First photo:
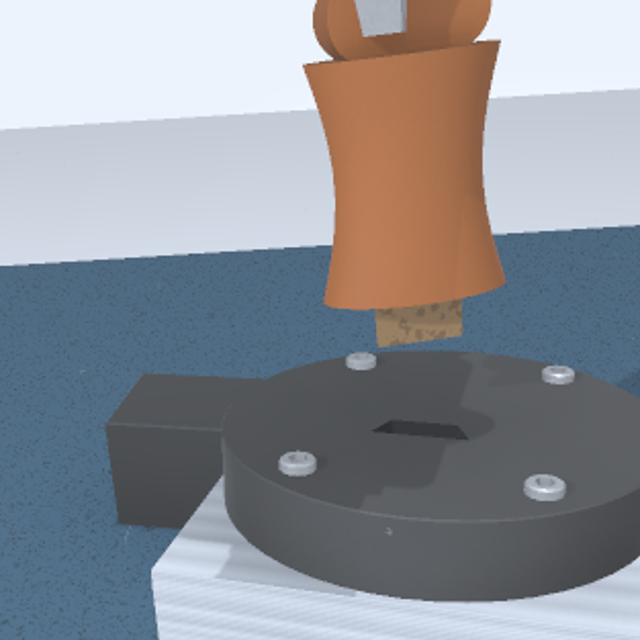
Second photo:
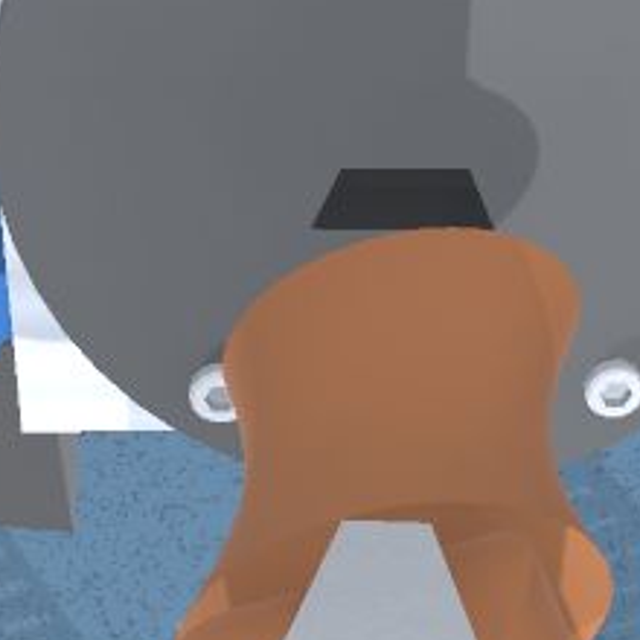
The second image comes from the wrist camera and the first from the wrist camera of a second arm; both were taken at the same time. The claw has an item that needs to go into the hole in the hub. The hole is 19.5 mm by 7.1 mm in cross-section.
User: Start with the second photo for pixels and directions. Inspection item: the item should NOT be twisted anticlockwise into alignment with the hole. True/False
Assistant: True

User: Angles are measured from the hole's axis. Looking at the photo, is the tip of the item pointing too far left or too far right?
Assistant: It's pointing too far right.

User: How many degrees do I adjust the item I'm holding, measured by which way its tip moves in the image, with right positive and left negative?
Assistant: -5°

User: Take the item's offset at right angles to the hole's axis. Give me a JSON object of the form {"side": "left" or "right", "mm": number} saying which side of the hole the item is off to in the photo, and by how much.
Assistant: {"side": "left", "mm": 1.7}

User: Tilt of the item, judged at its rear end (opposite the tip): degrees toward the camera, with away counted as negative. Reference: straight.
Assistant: 2°

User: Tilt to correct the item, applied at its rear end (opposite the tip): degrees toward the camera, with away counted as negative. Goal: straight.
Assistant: -2°
